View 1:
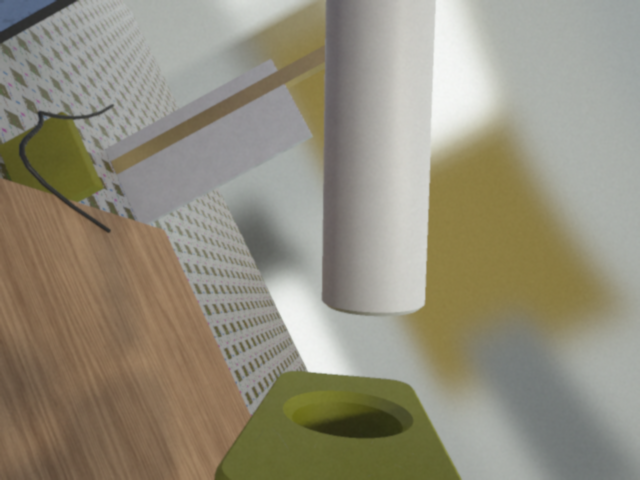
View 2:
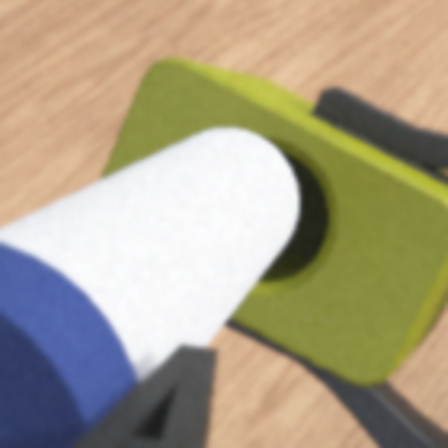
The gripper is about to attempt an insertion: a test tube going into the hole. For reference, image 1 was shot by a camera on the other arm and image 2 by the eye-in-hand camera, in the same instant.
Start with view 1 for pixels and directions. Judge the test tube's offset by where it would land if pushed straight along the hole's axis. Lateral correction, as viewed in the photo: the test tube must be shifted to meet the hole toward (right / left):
Left
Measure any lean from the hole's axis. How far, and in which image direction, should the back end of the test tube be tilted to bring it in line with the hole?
3° to the right
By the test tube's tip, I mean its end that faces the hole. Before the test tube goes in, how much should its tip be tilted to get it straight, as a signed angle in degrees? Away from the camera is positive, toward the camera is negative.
-8°
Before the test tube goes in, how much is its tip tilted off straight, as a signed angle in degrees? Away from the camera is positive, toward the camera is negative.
+8°
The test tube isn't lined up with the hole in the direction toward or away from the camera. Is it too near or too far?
Too far
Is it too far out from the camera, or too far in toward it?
Too far out from the camera, 1 mm.
